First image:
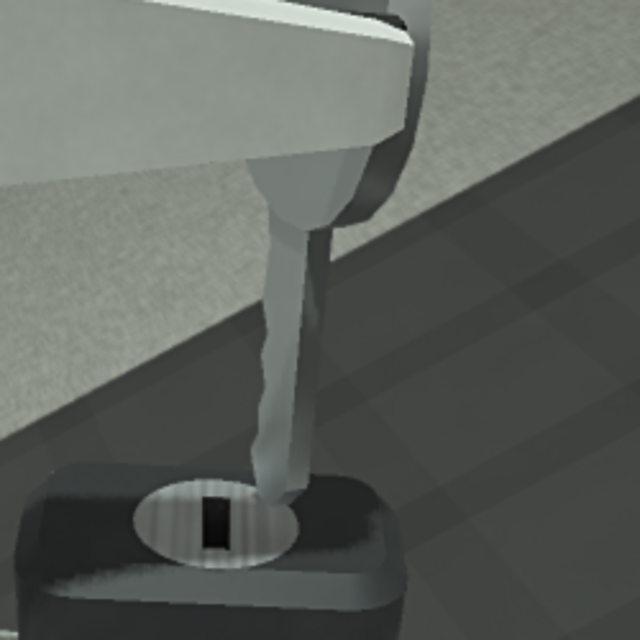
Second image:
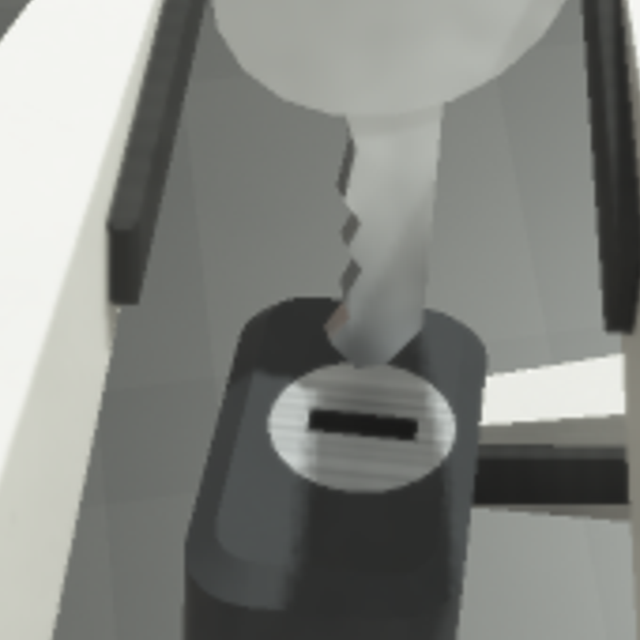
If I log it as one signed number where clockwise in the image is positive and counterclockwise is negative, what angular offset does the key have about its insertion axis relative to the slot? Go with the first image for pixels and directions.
-23°
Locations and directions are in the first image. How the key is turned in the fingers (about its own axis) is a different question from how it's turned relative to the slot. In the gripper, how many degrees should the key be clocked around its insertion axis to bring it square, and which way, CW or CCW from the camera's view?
19° CW
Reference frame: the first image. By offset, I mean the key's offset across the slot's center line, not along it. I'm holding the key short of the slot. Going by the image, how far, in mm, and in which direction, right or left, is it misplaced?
4.6 mm, right
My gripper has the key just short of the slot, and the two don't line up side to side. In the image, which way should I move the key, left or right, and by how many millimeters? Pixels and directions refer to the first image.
Left, 4.6 mm
